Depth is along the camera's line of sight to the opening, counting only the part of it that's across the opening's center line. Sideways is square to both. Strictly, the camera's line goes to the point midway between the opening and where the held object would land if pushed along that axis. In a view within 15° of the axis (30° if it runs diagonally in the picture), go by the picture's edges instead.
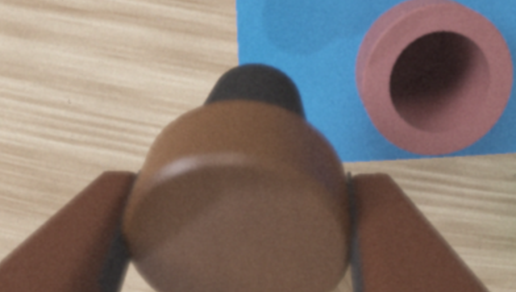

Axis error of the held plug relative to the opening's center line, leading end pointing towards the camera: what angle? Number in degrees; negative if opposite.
8
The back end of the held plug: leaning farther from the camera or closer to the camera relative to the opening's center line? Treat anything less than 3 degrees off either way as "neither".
farther
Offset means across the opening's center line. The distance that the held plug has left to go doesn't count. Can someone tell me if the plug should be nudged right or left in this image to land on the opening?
It should be nudged right.
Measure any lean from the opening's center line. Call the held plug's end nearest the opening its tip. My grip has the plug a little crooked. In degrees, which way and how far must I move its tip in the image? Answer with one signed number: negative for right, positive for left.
8°
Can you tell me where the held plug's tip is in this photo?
(255, 104)
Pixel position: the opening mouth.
(440, 82)
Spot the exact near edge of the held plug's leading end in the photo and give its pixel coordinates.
(233, 67)
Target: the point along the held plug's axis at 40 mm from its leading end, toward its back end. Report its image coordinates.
(236, 244)
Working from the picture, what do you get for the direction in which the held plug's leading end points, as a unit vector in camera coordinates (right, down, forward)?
[0.00, -0.46, 0.89]
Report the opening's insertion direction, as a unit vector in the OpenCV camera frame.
[-0.06, -0.29, 0.96]
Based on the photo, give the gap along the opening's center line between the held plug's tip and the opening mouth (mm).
11.7 mm
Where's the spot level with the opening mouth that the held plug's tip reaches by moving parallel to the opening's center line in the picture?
(256, 87)
